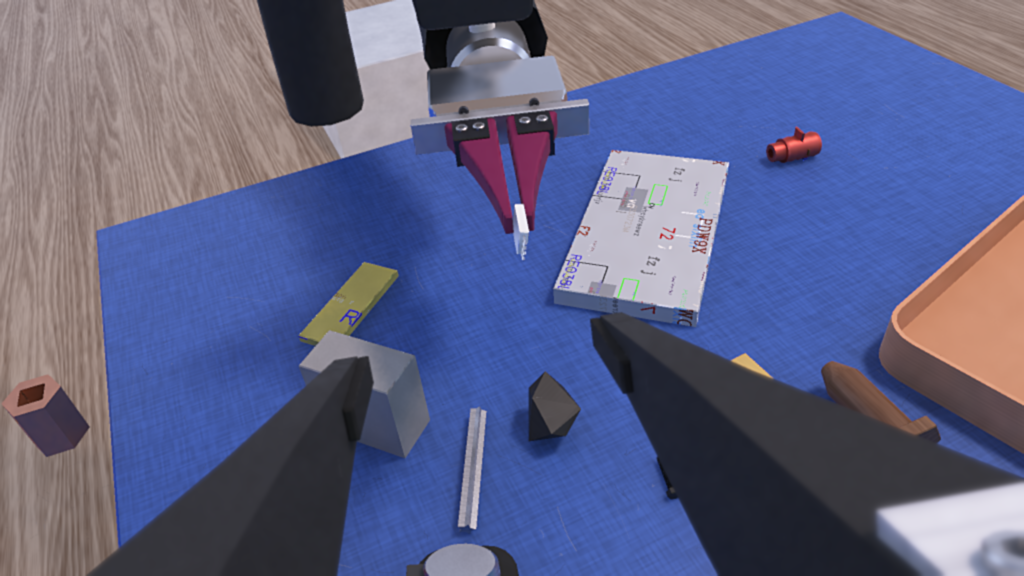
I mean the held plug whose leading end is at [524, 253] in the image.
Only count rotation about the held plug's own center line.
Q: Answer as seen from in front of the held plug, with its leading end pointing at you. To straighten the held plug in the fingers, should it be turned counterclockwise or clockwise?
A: Counterclockwise

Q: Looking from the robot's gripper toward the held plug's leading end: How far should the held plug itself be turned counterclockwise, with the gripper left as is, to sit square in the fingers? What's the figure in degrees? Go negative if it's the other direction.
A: -10

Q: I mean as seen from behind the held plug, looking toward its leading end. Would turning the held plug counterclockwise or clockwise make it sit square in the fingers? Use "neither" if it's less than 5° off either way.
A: Clockwise
